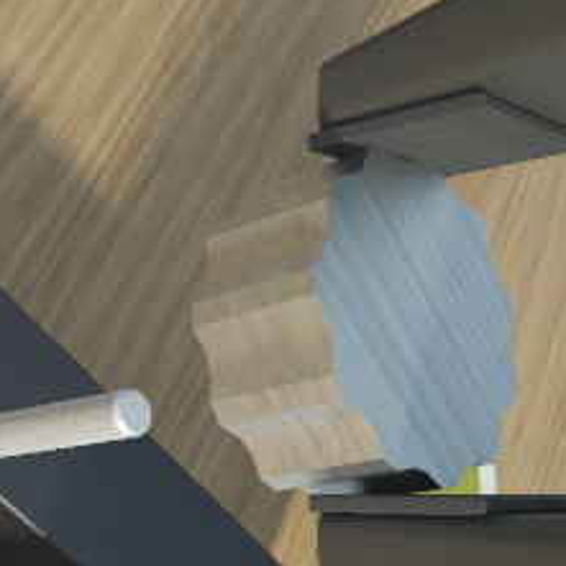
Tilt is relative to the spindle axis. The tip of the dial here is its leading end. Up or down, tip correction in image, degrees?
Up 2°
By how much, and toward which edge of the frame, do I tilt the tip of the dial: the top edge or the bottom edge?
2° toward the top edge
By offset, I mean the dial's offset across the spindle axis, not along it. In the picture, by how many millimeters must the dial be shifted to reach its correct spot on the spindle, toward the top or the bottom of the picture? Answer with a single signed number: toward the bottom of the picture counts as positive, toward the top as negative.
+3.6 mm
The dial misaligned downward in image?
No
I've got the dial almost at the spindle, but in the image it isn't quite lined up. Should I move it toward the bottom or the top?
bottom
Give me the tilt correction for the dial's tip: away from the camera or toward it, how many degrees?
Away from the camera, 4°
